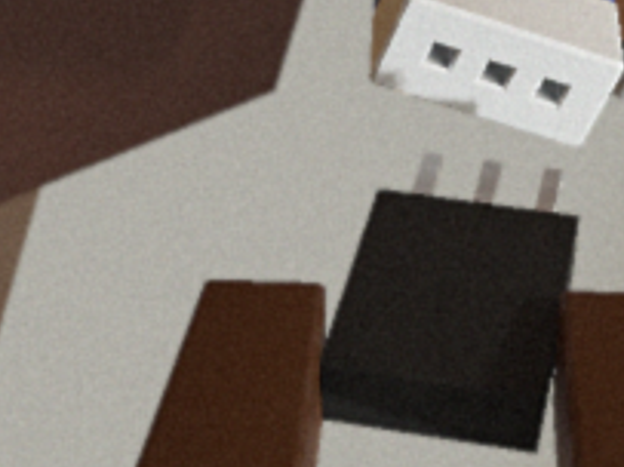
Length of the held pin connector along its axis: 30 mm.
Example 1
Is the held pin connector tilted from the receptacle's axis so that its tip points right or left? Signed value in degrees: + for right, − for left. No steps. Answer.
10
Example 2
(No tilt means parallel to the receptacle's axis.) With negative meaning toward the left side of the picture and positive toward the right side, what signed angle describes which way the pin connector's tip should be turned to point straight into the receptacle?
-10°
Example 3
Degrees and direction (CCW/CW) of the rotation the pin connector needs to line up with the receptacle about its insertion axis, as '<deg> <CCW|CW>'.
20 CW
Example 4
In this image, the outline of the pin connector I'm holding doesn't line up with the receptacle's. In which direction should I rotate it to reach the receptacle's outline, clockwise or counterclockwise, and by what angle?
Clockwise, 20°.
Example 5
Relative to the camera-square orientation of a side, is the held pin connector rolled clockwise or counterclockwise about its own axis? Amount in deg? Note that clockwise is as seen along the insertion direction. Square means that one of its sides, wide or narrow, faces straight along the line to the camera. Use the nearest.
9° counterclockwise
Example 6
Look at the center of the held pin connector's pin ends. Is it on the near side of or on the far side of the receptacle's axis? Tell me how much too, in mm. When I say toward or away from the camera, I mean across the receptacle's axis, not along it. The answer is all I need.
4.0 mm to the far side
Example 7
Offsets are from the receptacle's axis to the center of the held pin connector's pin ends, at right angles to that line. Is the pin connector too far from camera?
Yes
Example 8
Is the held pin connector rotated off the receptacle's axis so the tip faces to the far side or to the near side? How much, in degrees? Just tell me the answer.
3° to the far side
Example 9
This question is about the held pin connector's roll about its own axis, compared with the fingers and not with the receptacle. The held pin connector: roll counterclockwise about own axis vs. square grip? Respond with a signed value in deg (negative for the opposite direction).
-1
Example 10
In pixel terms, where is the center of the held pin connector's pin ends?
x=492, y=167
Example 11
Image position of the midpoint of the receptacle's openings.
x=495, y=75
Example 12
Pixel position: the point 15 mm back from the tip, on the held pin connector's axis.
x=462, y=280
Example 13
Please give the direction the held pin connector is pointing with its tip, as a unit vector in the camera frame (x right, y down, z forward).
[0.22, -0.64, 0.74]
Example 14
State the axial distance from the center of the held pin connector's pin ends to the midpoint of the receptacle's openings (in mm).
7.6
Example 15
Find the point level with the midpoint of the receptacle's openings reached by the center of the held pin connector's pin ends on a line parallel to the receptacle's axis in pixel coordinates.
x=491, y=113
